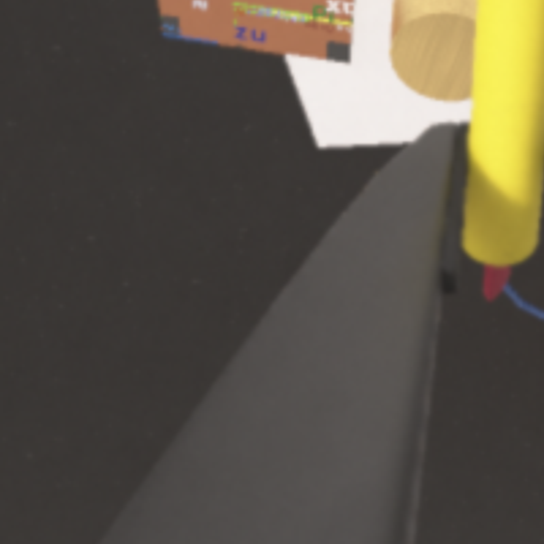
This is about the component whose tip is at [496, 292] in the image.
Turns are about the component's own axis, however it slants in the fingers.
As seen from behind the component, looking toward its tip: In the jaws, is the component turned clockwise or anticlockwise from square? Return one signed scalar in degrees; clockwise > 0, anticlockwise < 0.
+28
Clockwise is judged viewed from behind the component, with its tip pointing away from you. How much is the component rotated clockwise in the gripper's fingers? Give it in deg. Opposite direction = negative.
+28
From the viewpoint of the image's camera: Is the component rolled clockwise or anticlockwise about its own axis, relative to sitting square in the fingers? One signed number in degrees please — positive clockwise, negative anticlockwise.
+28
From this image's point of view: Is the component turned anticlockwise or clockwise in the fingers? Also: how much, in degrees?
Clockwise, 28°
